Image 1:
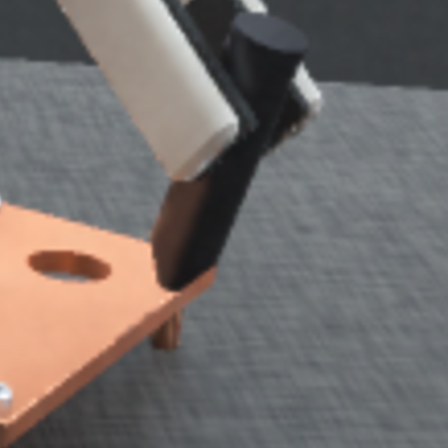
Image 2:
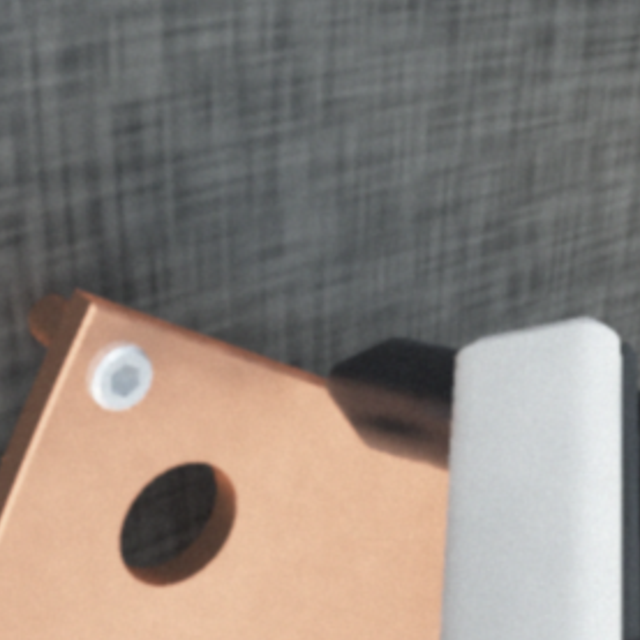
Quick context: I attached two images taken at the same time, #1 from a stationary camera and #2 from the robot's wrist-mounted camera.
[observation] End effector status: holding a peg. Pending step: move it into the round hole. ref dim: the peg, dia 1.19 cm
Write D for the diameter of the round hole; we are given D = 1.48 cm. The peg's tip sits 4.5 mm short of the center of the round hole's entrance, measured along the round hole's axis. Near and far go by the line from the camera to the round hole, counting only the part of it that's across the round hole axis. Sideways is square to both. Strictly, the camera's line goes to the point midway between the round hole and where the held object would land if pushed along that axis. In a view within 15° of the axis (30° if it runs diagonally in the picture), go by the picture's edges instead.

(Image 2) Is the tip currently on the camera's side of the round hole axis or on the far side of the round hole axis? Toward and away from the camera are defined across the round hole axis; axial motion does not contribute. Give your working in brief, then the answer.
Image 2: tip at [340, 381], round hole at [179, 525]
Image 1: tip at [169, 285], round hole at [69, 266]
Let g be the gap along the axis, d the offset away from image 2's camera, and s the offset downward in image 2
s ≈ -22.3 mm
In image 2 it looks 2.4 mm out along the axis: 0.69 g + 0.72 d + 0.09 s = 2.4
In image 1 it looks -0.9 mm out along the axis: 0.94 g - 0.27 d + 0.21 s = -0.9
Solving: g = 4.5 mm, d = 1.8 mm
So: far side

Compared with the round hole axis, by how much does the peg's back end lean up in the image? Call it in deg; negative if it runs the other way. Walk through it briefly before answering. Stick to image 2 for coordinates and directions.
Tip at [340, 381]
10 mm back along its center line: [413, 400]
If it were straight, that would be at [400, 420]
The difference has a component of 23.8 px up in the image
At about 9.99 px/mm, that's 23.8 / 9.99 = 2.4 mm
Its back end leans asin(2.4 / 10) = 14° that way, so its tip points down in the image
So: 14
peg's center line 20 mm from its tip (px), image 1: [212, 177]
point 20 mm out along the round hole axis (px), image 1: [86, 150]
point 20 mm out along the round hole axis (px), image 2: [288, 623]
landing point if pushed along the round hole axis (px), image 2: [314, 365]
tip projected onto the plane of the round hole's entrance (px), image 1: [164, 311]

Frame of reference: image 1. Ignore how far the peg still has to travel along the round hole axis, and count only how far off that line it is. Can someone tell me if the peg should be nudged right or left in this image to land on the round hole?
It should be nudged left.
